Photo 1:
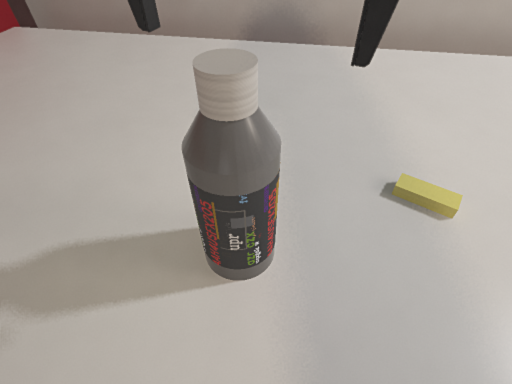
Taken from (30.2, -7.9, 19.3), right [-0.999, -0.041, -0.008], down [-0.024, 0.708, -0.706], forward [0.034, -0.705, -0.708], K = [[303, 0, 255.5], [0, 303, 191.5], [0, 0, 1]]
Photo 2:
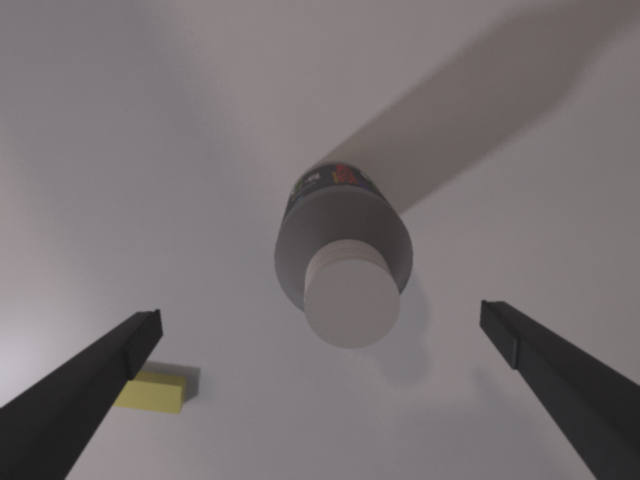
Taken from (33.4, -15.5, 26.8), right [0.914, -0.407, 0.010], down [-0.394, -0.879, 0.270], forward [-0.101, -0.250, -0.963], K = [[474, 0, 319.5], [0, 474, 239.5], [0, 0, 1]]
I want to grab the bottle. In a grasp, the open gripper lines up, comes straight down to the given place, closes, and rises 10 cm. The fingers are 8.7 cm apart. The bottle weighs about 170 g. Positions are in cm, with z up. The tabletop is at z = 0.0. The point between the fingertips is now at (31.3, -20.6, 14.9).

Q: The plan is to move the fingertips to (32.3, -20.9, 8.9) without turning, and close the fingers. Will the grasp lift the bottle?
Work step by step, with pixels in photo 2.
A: Open fingertips: (234, 251) and (455, 244)
Their height above the table: 8.9 cm
Way in: clear.
The fingers overlap it by 5.1 cm from their tips.
Width at the pads: 5.1 cm
Once gripped, the pads press on it head-on.
Weight: about 170 g
Center of mass: (338, 233), 0.2 cm horizontally from the middle of where it's gripped
The pads can hold that.
Answer: Yes.

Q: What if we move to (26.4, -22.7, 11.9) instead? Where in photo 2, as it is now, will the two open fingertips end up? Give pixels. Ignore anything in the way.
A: (95, 386) and (341, 379)

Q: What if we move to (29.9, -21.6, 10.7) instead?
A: (177, 308) and (415, 301)
